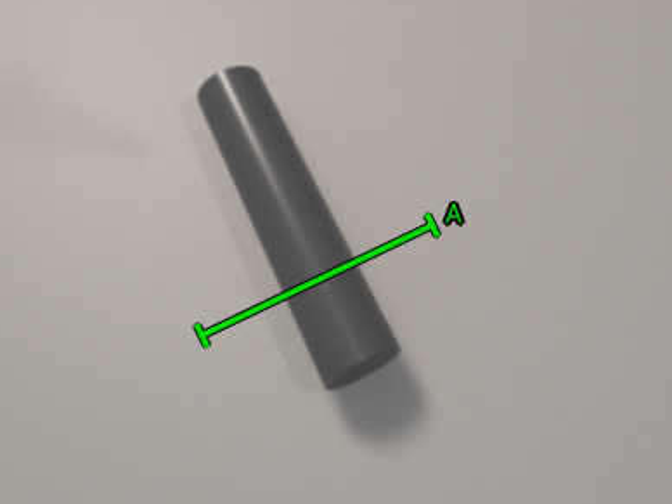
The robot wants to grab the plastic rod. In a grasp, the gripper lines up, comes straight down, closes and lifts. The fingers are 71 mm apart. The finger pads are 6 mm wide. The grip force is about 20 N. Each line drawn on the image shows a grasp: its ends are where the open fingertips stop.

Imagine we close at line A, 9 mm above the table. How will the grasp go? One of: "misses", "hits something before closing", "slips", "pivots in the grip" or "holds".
holds
